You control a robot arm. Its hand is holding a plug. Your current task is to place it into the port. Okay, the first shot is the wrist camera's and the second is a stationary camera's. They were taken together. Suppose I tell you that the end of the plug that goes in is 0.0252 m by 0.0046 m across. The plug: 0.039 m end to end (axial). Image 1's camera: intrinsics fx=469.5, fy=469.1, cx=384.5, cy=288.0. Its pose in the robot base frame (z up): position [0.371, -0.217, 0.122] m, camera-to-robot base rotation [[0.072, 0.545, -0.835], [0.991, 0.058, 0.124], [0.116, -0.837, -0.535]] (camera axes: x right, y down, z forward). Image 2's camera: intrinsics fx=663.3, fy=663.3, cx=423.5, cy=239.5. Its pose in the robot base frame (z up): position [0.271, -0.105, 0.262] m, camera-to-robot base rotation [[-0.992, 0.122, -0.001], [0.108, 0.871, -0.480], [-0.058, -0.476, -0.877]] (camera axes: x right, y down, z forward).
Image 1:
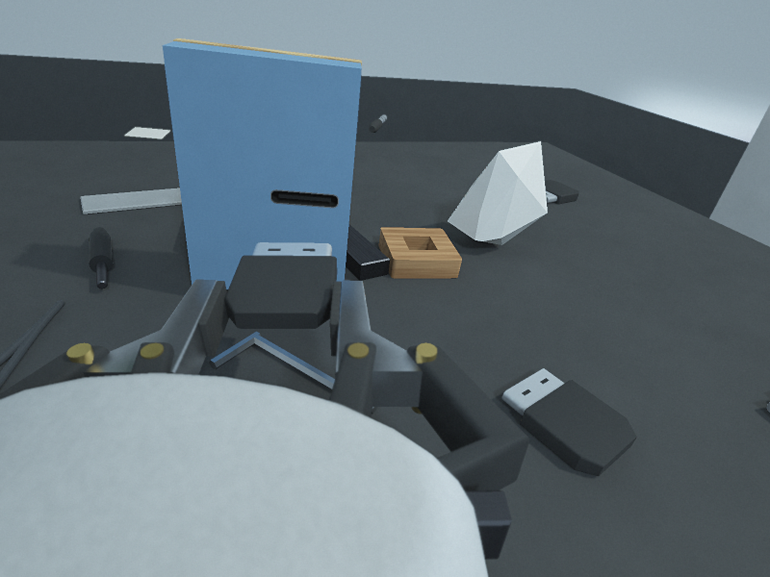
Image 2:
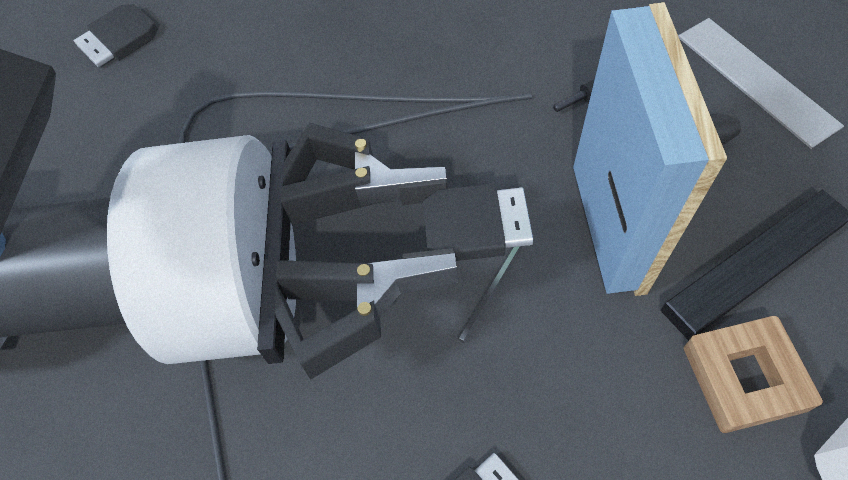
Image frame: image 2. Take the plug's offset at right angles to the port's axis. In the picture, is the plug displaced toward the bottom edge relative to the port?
Yes
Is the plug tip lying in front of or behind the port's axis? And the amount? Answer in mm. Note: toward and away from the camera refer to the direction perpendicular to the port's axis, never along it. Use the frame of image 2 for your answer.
behind, 4.3 mm
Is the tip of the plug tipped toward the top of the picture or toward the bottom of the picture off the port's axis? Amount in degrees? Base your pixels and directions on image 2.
down, 1°
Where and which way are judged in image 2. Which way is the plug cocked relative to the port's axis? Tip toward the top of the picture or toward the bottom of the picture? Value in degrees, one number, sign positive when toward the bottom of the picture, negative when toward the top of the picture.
1
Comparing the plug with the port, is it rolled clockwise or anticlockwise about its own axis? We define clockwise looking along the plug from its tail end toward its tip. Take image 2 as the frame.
anticlockwise
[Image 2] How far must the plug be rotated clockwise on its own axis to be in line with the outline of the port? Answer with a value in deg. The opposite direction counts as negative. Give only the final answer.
5
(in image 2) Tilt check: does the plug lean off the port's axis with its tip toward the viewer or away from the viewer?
toward
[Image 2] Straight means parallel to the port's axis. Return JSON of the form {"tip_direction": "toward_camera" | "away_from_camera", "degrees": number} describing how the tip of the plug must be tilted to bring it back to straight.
{"tip_direction": "away_from_camera", "degrees": 3}
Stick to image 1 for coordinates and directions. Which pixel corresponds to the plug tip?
(294, 248)
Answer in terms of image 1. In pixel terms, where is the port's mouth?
(304, 198)
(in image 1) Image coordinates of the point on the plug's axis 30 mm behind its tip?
(281, 301)
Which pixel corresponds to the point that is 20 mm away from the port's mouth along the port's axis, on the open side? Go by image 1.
(300, 220)
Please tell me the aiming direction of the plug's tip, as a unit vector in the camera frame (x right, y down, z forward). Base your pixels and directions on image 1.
[-0.04, -0.57, 0.82]
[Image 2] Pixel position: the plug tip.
(527, 215)
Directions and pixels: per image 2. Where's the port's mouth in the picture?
(617, 201)
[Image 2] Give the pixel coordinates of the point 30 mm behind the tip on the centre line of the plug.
(448, 224)
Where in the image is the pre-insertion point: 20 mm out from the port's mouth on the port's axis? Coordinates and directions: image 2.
(563, 208)
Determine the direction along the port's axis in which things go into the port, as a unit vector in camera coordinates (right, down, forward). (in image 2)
[0.99, -0.12, 0.00]
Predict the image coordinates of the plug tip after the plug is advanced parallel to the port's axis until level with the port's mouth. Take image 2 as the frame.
(614, 204)
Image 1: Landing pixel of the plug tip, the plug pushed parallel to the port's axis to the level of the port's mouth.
(301, 209)
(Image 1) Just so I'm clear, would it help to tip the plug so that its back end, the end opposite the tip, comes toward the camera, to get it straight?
Yes
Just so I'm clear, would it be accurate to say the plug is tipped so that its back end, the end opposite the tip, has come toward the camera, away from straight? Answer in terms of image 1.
No
